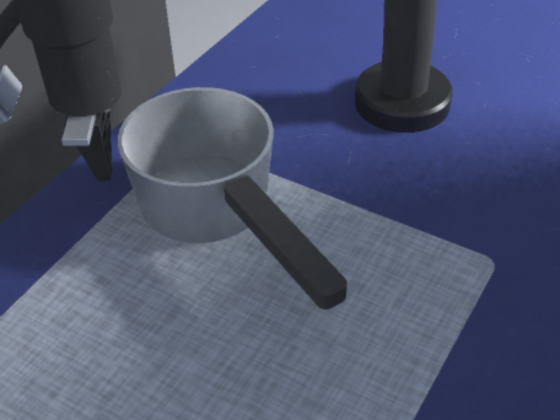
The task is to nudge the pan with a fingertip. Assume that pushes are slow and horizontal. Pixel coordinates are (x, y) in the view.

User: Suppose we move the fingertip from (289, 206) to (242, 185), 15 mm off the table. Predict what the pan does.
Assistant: It slides, and turns counterclockwise by about 25° (seen from above).
